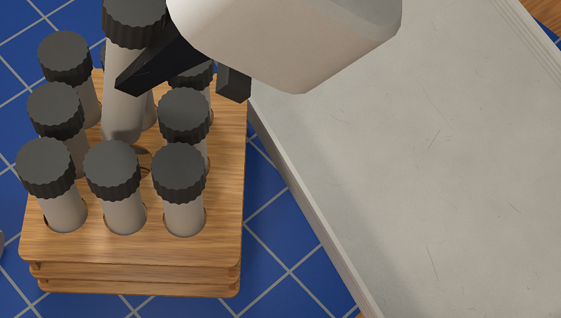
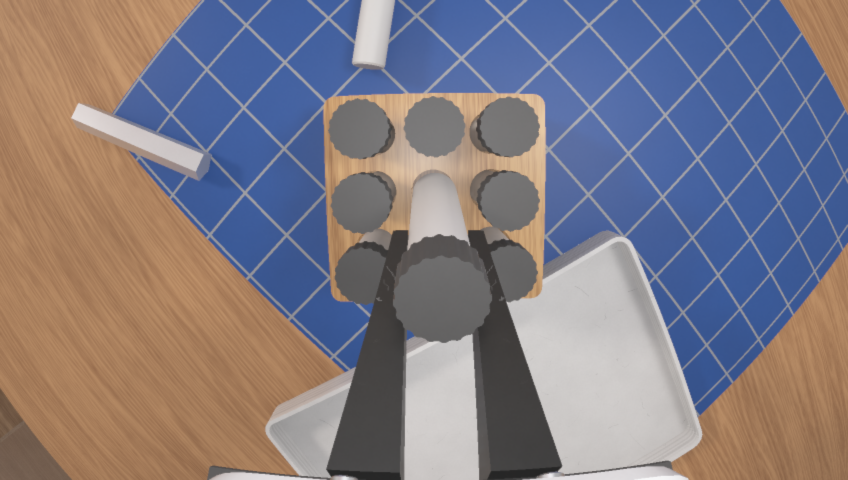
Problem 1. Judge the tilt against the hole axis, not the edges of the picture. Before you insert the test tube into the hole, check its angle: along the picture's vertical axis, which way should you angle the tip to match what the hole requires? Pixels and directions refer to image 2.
Down
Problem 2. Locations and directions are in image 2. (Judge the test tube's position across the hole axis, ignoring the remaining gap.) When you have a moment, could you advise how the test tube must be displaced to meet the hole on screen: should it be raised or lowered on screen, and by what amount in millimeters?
Lowered, 1.4 mm
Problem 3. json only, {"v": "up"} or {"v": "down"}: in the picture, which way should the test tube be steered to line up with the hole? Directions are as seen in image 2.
{"v": "down"}
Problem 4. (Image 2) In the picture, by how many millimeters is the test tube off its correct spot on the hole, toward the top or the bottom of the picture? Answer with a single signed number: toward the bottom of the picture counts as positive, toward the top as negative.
-1.4 mm
